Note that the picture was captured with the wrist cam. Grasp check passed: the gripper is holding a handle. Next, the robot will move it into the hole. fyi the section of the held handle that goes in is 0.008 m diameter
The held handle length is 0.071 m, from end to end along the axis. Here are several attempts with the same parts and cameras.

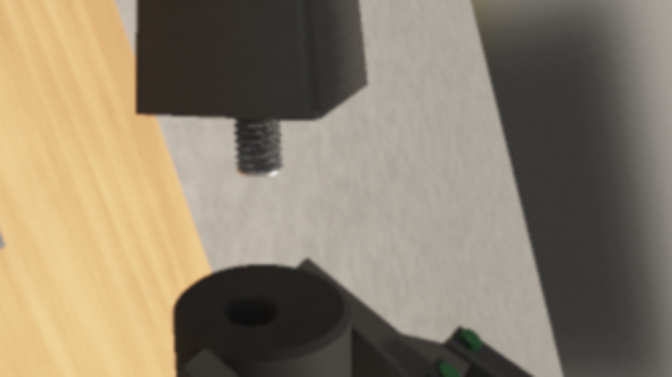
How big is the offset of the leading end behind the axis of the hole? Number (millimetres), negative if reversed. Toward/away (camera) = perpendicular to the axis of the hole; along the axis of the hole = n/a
-4
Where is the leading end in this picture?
(259, 170)

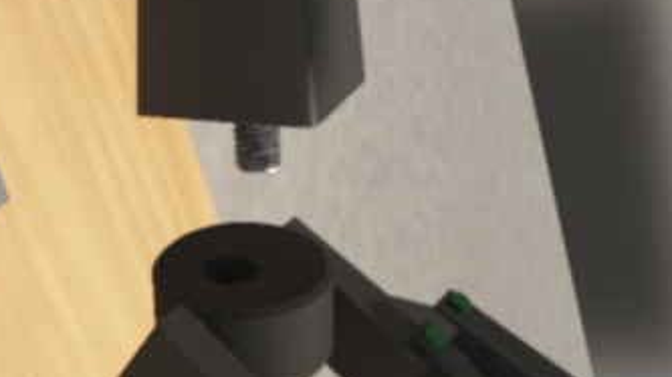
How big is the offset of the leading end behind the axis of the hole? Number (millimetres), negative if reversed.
1
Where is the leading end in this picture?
(258, 166)
